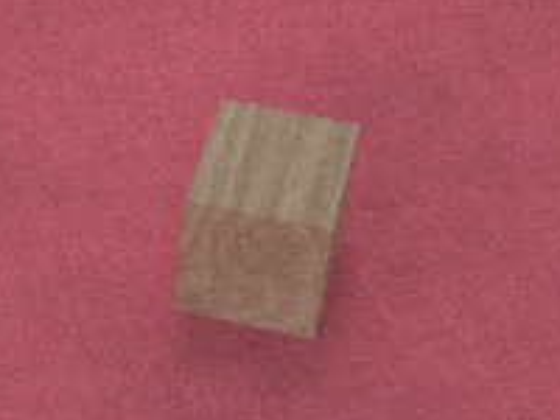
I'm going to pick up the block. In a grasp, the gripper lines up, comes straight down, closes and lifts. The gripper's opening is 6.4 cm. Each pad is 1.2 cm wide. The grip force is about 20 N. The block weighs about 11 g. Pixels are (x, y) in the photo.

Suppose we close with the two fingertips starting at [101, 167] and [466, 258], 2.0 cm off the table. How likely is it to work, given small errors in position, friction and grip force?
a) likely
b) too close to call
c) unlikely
a
